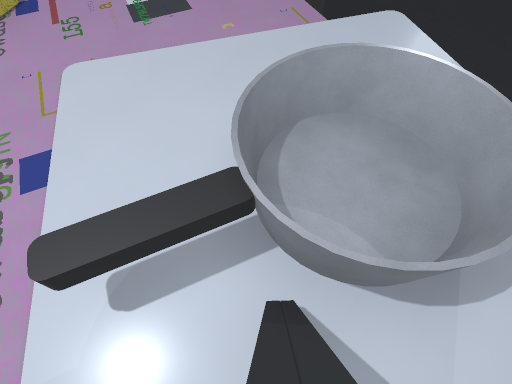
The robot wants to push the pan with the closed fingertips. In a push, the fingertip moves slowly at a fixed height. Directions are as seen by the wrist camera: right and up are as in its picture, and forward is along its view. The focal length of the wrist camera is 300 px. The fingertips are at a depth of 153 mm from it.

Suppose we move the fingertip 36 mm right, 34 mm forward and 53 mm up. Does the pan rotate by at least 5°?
No.

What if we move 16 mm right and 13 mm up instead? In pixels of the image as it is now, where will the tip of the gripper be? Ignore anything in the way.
(311, 279)

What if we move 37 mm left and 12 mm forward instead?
(211, 296)

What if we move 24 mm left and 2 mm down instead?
(232, 308)

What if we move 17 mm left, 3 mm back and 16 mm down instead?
(246, 338)
